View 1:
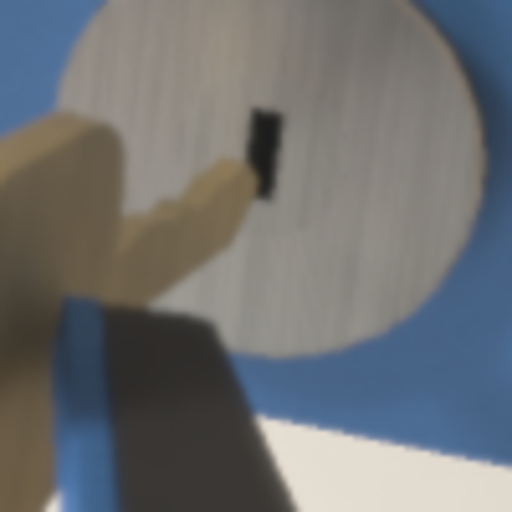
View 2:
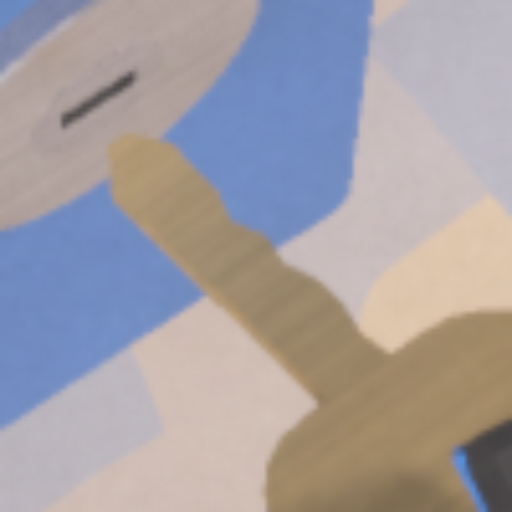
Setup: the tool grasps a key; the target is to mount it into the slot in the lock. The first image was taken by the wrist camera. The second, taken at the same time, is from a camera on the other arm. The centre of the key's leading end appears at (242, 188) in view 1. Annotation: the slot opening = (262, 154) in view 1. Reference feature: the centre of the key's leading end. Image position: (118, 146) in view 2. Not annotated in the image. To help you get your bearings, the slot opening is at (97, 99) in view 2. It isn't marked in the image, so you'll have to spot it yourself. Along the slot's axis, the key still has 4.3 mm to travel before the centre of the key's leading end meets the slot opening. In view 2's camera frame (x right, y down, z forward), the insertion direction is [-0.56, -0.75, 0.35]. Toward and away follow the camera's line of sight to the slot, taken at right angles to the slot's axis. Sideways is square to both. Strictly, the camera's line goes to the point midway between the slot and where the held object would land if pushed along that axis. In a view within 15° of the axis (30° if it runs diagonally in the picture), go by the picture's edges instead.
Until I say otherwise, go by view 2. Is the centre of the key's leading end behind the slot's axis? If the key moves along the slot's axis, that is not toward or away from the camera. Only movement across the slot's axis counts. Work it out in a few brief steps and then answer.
View 2: tip at (118, 146), slot at (97, 99)
View 1: tip at (242, 188), slot at (262, 154)
Let g be the gap along the axis, d the offset away from view 2's camera, and s the offset to the right in view 2
s ≈ -0.9 mm
In view 2 it looks 3.7 mm out along the axis: 0.93 g + 0.36 d = 3.7
In view 1 it looks -0.2 mm across the axis (right is positive): 0.83 d - 0.55 s = -0.2
Solving: g = 4.3 mm, d = -0.8 mm
Final answer: no
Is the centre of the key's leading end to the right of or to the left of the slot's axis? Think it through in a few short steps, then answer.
Tip at (118, 146), slot at (97, 99)
Gap along the axis ≈ 4.3 mm
Pushed straight in, it lands at (85, 104)
Its miss has a component of 12.6 px to the left
Scale that way ≈ 13.55 px/mm
Offset = 12.6 / 13.55 = 0.9 mm
Final answer: left
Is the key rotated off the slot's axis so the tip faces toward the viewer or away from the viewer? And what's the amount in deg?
away, 10°
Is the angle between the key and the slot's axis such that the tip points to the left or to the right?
left
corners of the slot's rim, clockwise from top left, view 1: (251, 106), (285, 112), (273, 202), (240, 196)
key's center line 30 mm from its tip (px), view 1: (71, 305)
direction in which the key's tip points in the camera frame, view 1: [0.43, -0.10, 0.90]
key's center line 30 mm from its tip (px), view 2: (383, 404)
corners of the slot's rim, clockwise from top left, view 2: (60, 116), (134, 68), (134, 83), (60, 130)
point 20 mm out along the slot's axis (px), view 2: (258, 300)
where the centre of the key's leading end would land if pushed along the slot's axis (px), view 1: (252, 168)
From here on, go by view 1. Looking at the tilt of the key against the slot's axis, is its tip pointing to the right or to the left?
right
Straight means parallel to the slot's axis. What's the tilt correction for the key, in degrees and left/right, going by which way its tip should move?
12° left
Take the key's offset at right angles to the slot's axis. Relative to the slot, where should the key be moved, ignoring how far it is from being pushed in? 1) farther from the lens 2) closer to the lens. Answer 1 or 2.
2
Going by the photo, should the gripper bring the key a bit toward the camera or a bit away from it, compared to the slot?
A bit toward the camera, 1.3 mm.
